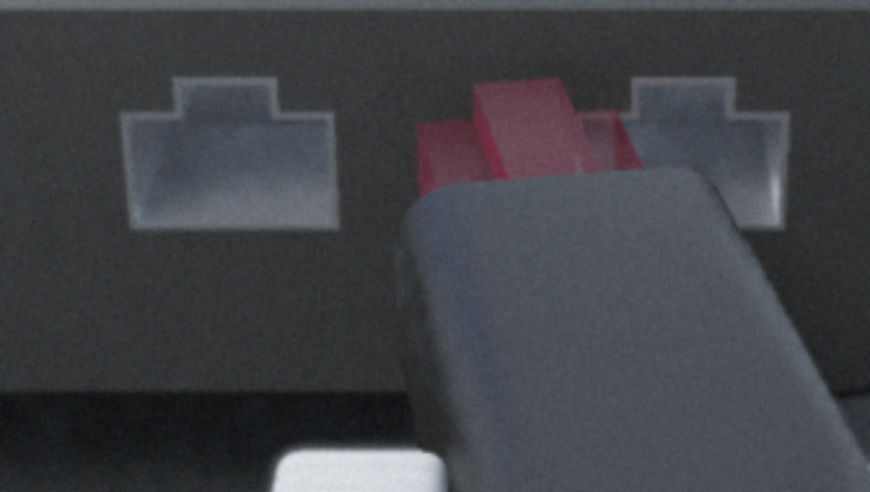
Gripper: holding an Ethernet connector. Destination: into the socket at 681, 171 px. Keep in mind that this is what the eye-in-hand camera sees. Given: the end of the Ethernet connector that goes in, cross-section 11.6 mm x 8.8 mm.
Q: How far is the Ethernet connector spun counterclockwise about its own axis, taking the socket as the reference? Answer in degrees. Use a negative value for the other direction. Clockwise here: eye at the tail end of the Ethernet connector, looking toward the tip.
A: 0
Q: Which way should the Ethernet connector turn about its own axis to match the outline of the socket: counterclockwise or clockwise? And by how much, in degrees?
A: 0°
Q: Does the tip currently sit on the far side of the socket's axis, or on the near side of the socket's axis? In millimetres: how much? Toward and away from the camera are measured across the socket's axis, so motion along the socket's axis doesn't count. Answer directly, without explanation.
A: near side, 2.7 mm
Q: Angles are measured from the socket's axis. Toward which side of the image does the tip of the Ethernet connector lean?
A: Left
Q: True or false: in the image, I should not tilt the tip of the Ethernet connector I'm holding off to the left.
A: True
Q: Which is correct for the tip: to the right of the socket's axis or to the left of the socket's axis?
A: left
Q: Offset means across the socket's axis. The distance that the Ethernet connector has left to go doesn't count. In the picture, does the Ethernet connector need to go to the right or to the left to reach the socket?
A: It needs to go to the right.
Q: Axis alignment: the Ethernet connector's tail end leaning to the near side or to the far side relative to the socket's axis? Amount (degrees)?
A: far side, 1°
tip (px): (516, 166)
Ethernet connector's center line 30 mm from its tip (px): (616, 423)
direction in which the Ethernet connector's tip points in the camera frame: [-0.18, -0.47, 0.87]
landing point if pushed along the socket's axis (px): (518, 135)
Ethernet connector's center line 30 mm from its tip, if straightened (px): (504, 422)
